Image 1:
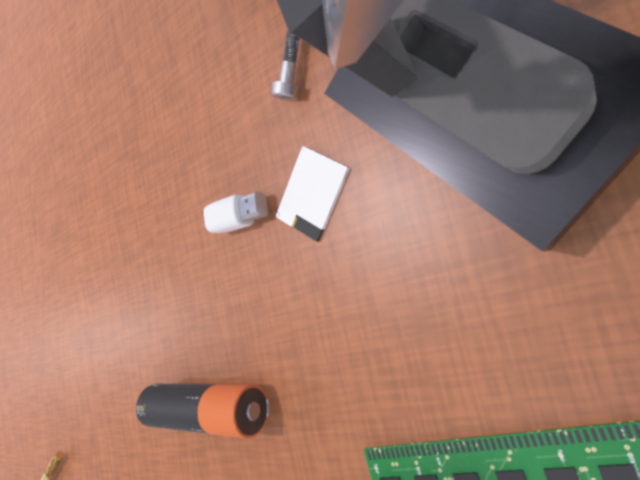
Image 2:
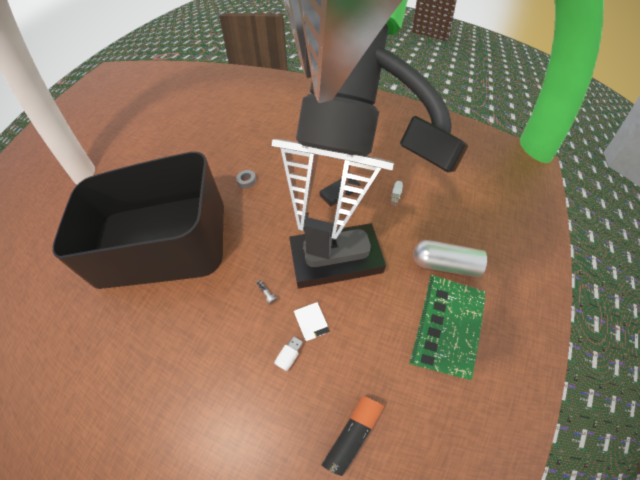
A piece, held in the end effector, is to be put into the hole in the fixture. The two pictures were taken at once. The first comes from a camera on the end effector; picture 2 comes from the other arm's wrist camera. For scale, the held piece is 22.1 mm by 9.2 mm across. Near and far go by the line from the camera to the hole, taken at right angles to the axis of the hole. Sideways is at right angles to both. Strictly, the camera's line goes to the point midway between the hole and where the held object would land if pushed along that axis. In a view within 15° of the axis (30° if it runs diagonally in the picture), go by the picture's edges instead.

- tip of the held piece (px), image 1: [390, 56]
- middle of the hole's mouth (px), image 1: [432, 44]
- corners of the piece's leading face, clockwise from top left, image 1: [363, 36], [389, 15], [418, 78], [390, 98]
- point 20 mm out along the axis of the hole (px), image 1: [402, 11]
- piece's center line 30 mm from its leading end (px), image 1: [332, 9]
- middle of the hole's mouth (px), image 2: [325, 244]
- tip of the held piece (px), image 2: [318, 252]
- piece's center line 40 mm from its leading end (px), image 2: [317, 228]
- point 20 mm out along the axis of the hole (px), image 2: [325, 233]
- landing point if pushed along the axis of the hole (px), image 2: [318, 253]
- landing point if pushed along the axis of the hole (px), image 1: [393, 59]

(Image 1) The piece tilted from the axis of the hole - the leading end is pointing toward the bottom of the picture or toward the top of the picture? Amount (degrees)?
0.0°

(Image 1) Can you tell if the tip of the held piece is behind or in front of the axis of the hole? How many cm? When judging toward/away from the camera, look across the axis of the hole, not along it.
behind, 0.7 cm

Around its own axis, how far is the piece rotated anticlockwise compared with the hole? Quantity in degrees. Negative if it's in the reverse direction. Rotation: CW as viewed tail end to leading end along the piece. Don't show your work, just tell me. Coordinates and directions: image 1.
-27.8
